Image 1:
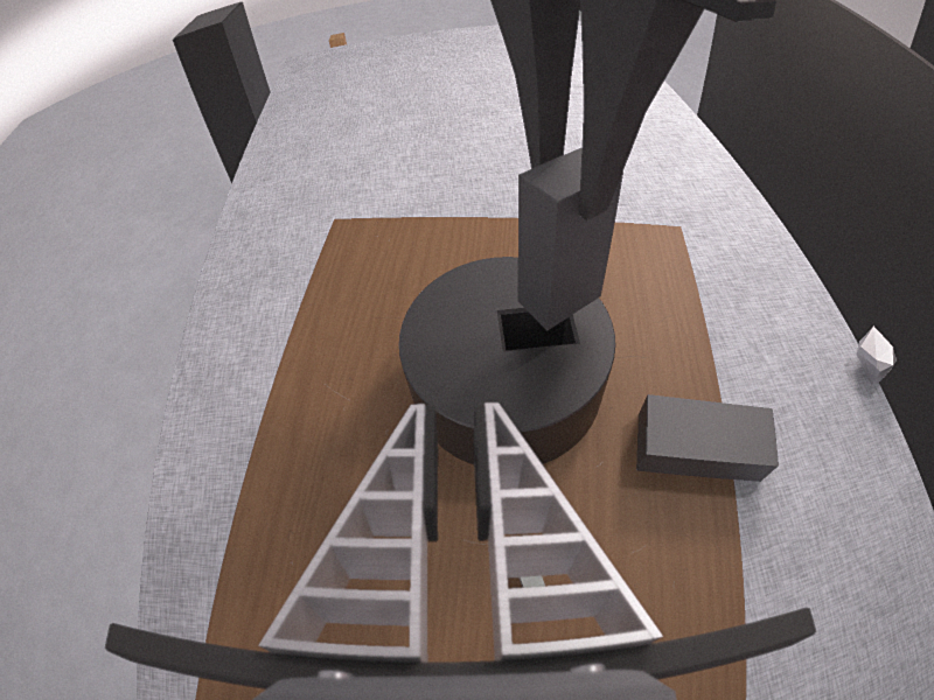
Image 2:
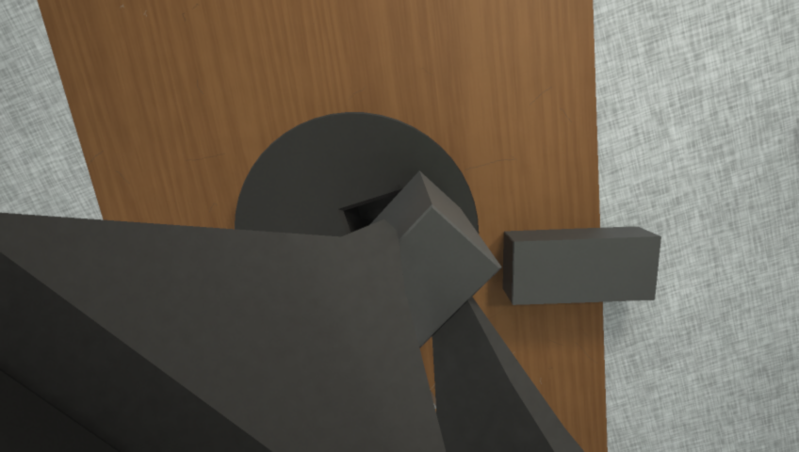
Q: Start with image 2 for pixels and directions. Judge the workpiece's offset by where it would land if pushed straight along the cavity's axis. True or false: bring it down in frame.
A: True
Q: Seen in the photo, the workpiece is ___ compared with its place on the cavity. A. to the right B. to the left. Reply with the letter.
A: A
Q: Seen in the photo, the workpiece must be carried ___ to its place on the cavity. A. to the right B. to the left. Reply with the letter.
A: B
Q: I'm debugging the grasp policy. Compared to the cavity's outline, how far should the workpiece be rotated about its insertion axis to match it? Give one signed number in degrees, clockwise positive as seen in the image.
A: 30°
